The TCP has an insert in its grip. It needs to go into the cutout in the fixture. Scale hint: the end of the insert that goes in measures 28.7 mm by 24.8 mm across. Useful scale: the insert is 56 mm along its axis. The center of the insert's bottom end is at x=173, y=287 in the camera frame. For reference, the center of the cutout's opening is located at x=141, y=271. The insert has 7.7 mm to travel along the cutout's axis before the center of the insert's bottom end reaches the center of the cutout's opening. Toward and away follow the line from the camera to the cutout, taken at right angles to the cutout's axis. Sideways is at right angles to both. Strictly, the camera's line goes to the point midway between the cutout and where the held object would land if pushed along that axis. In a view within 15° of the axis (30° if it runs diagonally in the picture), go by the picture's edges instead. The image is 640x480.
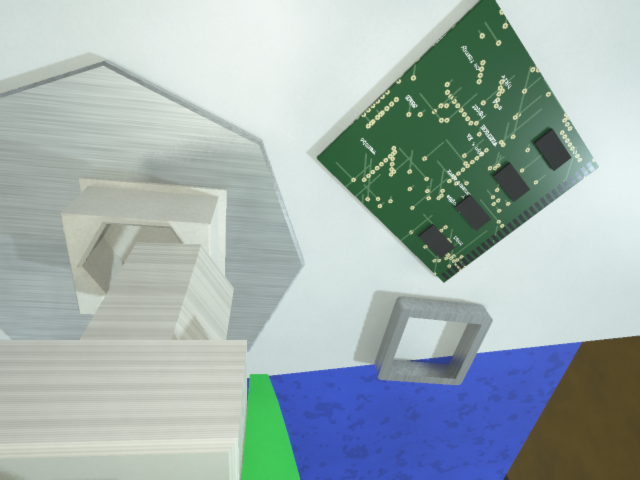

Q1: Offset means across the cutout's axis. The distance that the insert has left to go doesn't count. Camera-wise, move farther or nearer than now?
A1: Farther
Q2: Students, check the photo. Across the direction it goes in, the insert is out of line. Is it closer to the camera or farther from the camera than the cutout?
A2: Closer
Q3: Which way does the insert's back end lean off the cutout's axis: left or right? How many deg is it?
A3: 0.0°
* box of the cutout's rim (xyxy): [83, 226, 197, 311]
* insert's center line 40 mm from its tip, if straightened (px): x=120, y=435
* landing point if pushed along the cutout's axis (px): x=180, y=269
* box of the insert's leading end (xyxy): [114, 242, 230, 326]
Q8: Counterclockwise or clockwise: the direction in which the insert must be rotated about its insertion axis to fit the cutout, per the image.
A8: clockwise
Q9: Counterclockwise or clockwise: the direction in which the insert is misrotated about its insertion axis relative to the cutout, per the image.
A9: counterclockwise
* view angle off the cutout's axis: 37.6°
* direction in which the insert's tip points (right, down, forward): [-0.09, -0.50, 0.86]
